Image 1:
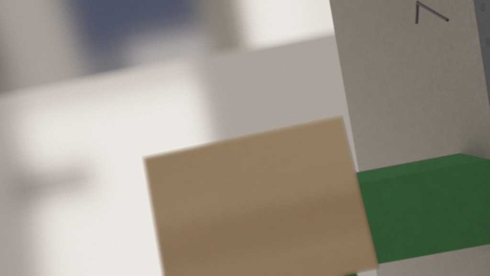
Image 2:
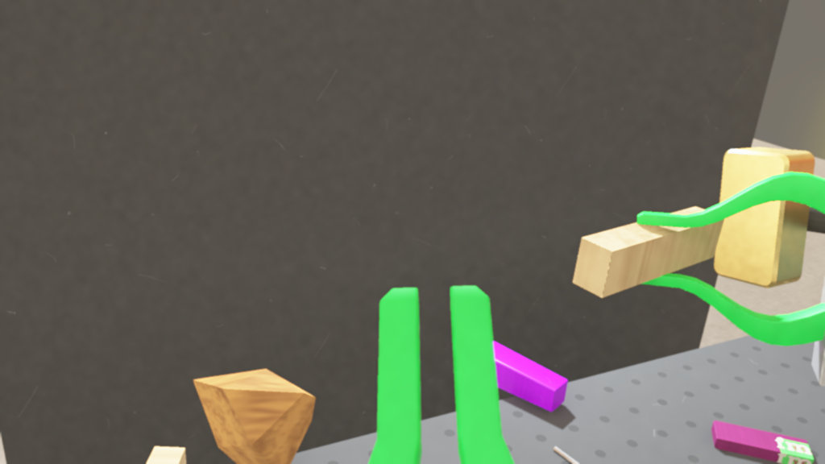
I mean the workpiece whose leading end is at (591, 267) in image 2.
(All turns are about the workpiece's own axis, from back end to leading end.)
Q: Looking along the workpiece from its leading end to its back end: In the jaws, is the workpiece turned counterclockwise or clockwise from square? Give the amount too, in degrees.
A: 10 degrees clockwise
